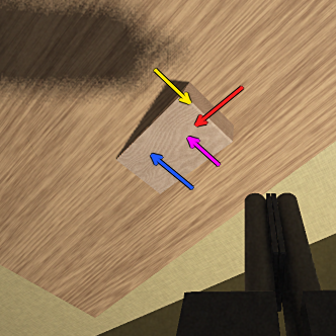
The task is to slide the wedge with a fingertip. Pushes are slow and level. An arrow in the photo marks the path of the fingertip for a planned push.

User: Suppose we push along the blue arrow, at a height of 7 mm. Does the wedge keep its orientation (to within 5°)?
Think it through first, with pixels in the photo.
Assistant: The push goes from (191, 187) to (152, 155).
In the photo, it goes mostly left.
The center of mass is at (182, 137).
The push's line passes below the center of mass.
Pushing left, below the center of mass, turns it clockwise.
Answer: No.
